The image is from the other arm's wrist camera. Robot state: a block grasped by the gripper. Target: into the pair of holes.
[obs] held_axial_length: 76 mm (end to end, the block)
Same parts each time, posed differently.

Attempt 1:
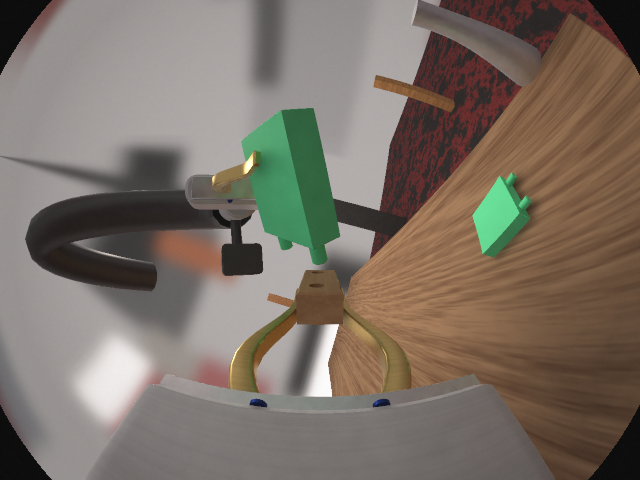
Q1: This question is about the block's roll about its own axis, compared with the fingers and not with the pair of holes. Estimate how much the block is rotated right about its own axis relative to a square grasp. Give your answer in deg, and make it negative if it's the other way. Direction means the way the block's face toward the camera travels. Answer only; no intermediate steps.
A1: 8
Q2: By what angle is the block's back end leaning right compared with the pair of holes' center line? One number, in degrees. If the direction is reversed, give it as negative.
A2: -13
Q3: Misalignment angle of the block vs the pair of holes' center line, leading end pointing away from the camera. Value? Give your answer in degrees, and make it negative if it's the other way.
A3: 18
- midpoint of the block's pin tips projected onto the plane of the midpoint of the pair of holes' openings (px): [301, 278]

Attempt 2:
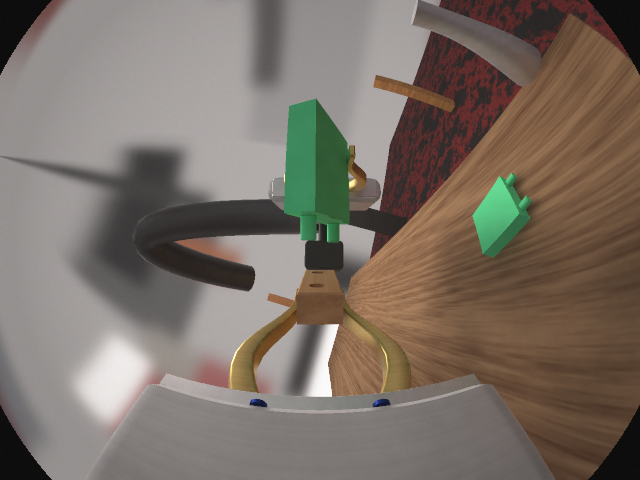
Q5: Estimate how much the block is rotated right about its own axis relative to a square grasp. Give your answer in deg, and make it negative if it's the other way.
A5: -23
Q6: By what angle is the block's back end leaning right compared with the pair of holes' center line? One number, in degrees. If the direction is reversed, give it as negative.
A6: 0
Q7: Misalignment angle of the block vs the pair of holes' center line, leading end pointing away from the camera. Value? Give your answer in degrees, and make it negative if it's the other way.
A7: -5
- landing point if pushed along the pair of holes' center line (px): [322, 279]

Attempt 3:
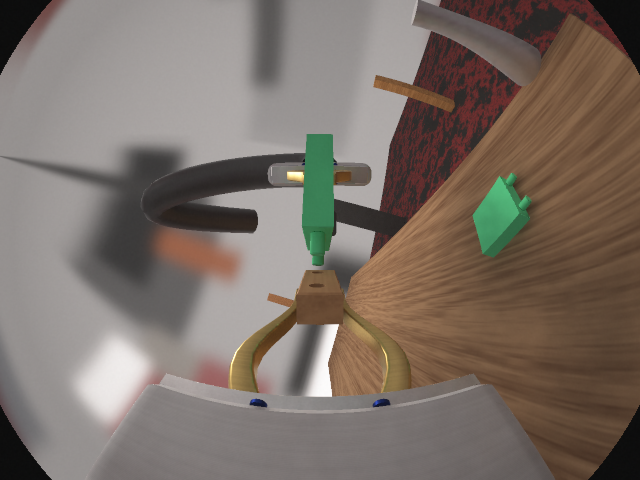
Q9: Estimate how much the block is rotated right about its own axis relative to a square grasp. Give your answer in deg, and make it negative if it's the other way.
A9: 0
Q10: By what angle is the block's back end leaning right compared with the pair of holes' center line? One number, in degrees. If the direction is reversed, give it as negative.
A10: 1
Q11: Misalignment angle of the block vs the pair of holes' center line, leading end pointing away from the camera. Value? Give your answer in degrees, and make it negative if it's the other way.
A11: -17
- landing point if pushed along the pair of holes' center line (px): [317, 275]

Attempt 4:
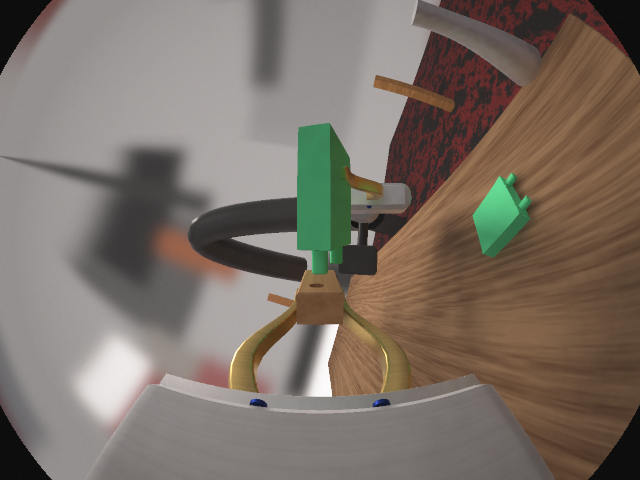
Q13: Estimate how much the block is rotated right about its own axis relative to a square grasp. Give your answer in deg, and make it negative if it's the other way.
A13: 0
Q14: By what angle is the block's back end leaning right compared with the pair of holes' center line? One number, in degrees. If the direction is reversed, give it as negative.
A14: 0
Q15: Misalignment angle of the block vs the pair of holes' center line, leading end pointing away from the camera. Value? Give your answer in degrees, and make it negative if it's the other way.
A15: 0
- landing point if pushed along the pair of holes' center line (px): [329, 278]

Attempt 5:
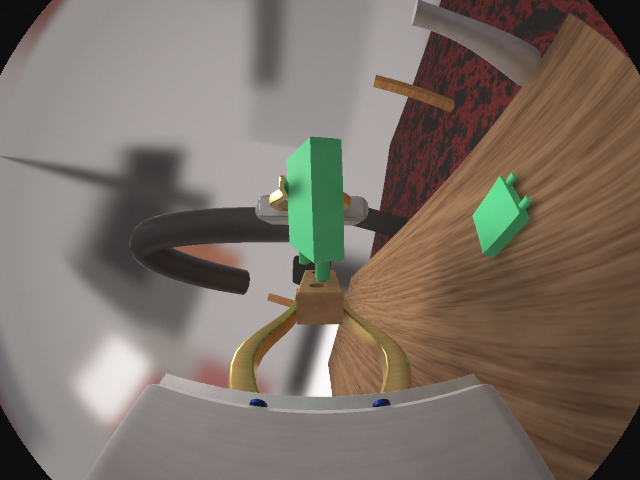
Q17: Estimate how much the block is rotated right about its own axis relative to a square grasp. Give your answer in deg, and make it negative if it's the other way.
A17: 20
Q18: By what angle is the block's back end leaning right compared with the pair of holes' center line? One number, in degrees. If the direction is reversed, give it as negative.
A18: -2
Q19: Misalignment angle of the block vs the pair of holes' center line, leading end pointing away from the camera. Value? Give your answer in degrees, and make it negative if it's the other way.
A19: 7
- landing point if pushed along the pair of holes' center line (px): [313, 275]
